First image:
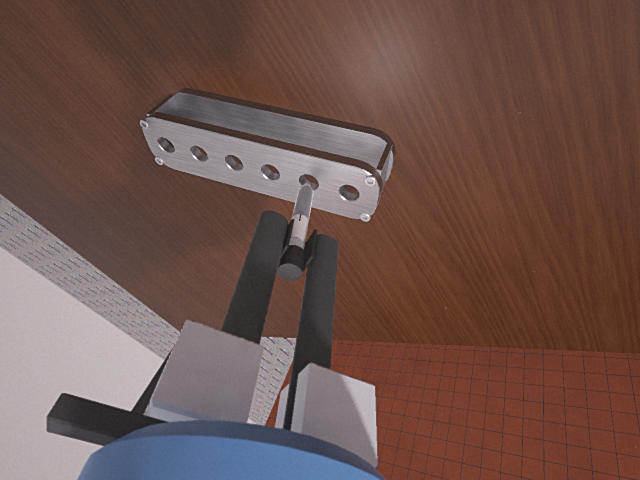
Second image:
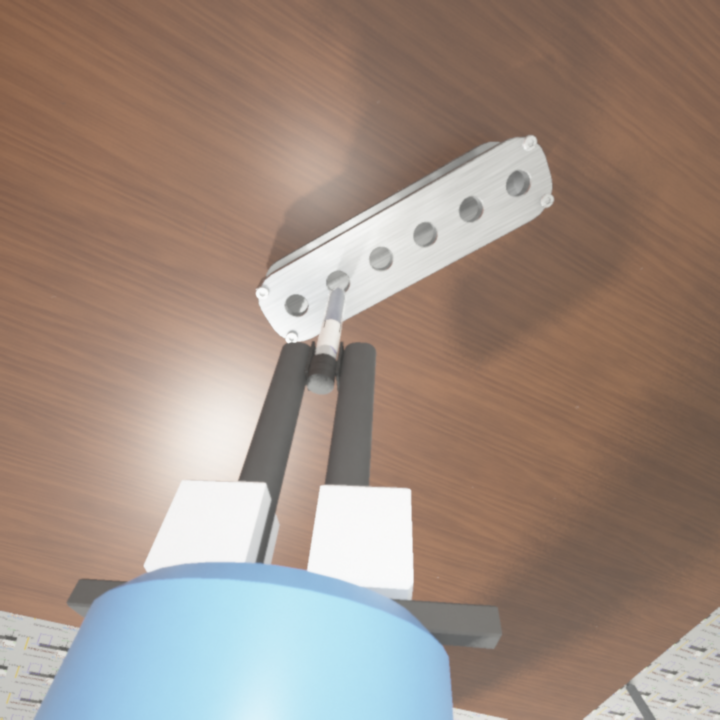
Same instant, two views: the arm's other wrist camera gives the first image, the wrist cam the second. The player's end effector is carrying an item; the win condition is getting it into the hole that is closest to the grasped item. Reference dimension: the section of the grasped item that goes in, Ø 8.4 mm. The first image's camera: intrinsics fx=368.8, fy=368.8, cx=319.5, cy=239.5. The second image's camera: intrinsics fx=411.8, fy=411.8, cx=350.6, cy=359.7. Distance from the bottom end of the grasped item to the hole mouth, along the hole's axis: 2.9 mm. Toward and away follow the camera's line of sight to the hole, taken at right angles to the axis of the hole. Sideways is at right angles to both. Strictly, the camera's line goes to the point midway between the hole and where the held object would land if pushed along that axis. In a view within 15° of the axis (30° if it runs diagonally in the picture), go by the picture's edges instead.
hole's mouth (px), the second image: (338, 282)
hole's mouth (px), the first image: (308, 182)
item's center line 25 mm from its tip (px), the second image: (333, 316)

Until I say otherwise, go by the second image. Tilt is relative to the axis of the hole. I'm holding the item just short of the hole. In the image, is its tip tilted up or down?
Up

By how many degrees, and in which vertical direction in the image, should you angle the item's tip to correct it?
16.2° down
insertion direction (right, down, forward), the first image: [0.35, -0.72, 0.60]
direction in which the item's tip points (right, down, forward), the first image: [0.08, -0.65, 0.76]

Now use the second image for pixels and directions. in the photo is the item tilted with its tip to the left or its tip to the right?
right

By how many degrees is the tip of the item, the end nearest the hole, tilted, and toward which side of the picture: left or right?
9.0° to the right
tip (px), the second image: (339, 287)
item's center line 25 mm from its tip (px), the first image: (301, 211)
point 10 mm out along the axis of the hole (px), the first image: (301, 194)
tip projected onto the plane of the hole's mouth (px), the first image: (309, 181)
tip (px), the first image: (307, 184)

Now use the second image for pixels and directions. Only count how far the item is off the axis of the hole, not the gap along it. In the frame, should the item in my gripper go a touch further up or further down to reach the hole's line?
up
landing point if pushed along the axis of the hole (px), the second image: (339, 285)
